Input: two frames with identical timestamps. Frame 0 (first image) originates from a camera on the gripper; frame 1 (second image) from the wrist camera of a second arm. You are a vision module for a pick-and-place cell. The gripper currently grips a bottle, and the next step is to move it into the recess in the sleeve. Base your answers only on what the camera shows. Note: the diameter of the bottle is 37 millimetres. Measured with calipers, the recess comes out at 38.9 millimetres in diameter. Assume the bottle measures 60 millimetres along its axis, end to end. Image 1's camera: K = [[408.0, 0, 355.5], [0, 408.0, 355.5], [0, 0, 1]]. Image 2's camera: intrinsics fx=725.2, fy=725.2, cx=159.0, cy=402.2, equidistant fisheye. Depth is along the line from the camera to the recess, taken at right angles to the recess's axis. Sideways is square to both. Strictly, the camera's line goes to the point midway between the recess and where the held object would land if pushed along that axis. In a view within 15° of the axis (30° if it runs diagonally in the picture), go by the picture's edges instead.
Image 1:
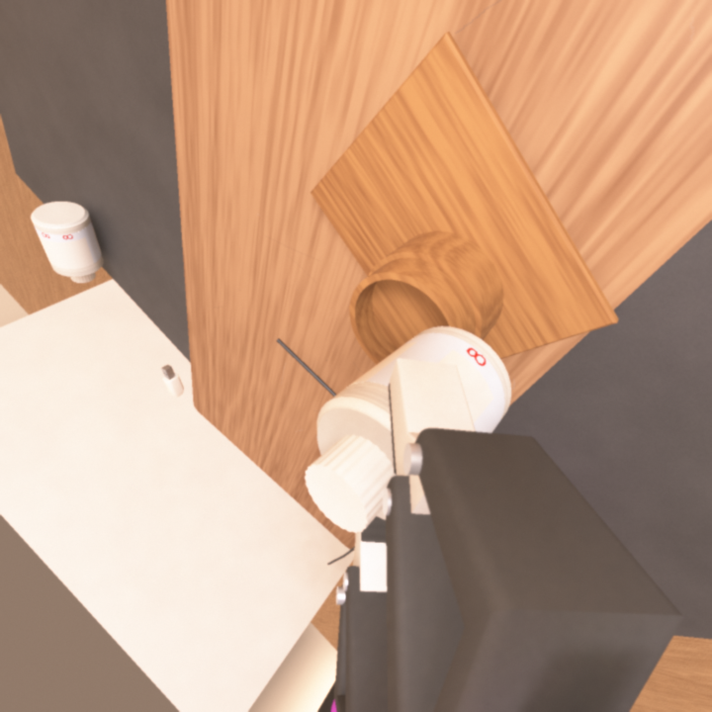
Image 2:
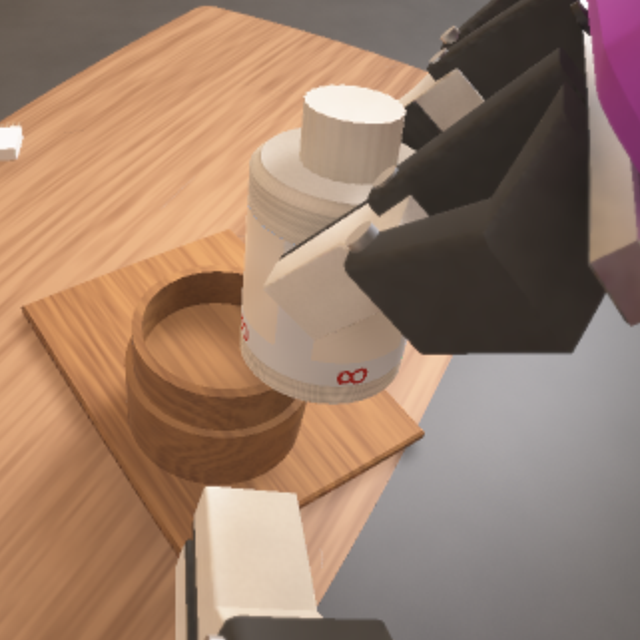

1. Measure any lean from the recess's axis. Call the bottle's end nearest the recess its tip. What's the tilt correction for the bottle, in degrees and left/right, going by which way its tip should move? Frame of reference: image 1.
5° left

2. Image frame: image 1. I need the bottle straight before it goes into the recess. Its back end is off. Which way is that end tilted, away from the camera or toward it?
Toward the camera.

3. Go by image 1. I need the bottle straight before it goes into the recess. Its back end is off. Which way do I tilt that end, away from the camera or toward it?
Away from the camera.

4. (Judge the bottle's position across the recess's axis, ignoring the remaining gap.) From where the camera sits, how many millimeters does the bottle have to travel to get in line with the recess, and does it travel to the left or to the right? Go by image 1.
24 mm, to the left
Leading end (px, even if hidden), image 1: [456, 377]
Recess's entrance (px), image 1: [400, 331]
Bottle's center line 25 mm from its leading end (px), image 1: [415, 417]
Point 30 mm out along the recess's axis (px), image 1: [349, 380]
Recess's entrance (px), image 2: [222, 325]
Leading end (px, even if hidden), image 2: [320, 352]
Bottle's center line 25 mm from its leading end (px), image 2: [334, 261]
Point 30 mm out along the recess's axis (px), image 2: [232, 227]
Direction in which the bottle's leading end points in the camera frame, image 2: [0.03, 0.70, 0.71]
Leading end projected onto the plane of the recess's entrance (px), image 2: [317, 363]
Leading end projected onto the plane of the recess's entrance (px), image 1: [461, 370]
